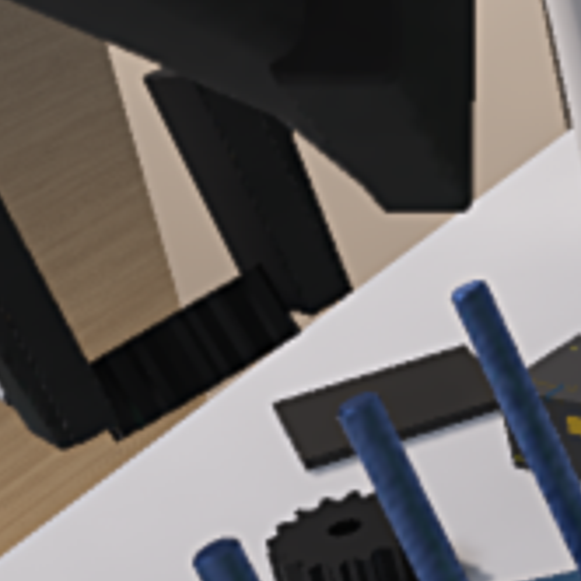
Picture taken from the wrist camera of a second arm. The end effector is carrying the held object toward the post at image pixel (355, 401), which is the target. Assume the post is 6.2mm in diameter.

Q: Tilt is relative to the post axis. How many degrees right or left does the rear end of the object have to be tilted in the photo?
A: 5° right.

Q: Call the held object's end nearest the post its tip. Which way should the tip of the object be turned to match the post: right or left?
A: Left

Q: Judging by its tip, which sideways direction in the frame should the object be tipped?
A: Left

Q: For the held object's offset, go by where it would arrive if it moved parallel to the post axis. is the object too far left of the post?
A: yes

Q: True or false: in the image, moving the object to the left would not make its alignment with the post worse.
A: False

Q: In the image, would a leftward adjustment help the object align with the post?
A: No

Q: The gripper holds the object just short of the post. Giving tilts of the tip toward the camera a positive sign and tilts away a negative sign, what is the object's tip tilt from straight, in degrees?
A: +11°

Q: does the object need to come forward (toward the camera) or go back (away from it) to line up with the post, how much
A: forward, 22 mm

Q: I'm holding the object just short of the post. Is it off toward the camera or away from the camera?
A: It's off away from the camera.

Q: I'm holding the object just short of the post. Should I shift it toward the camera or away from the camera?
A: I should shift it toward the camera.
